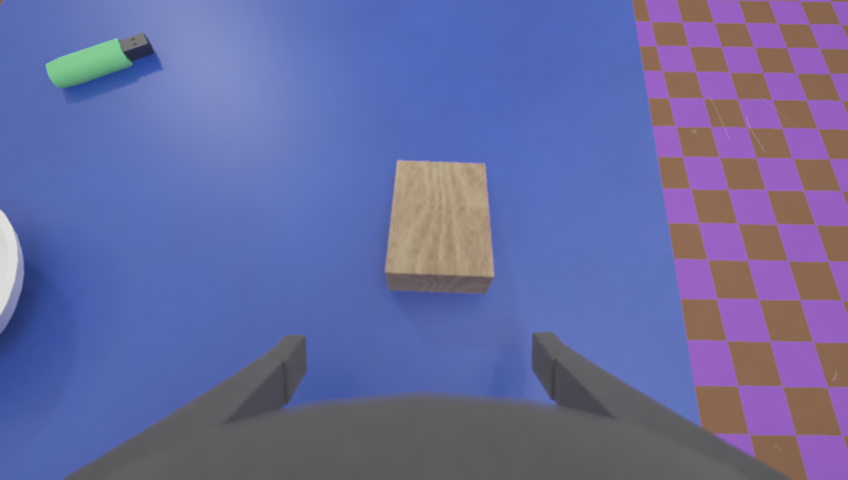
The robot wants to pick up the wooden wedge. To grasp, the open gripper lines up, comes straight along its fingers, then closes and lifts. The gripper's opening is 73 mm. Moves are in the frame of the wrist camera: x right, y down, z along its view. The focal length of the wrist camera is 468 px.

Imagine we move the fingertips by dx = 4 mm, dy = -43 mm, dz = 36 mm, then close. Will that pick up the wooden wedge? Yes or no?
Yes

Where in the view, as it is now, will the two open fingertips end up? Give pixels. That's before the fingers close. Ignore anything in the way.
(340, 225) and (521, 223)

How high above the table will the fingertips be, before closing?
8 mm

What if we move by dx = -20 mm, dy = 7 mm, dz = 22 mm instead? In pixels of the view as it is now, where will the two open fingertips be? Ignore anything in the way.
(268, 357) and (464, 355)

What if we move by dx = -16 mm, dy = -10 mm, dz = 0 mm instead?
(258, 323) and (482, 320)
